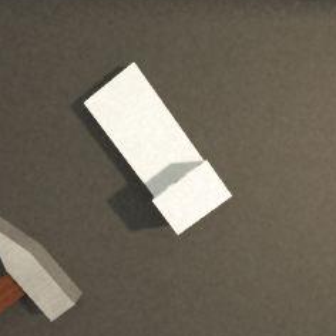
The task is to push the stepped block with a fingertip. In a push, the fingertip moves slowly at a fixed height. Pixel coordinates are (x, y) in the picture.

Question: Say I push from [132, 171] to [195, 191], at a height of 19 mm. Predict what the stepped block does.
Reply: It slides, and turns counterclockwise by about 20° (seen from above).
